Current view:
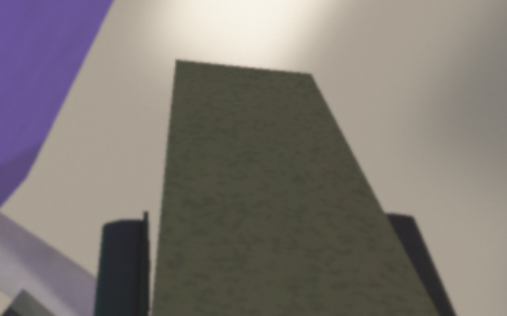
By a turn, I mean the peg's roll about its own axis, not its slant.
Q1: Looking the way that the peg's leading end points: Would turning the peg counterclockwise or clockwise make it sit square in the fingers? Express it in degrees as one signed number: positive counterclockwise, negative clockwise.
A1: 7.2
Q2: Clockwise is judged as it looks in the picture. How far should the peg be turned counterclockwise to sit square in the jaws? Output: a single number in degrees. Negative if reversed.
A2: 7.2
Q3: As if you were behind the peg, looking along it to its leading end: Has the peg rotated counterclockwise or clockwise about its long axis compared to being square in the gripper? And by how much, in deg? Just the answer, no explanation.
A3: Clockwise, 7.2 degrees
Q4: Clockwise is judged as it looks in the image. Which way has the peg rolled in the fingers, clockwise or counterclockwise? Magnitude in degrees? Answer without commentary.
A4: Clockwise, 7.2 degrees
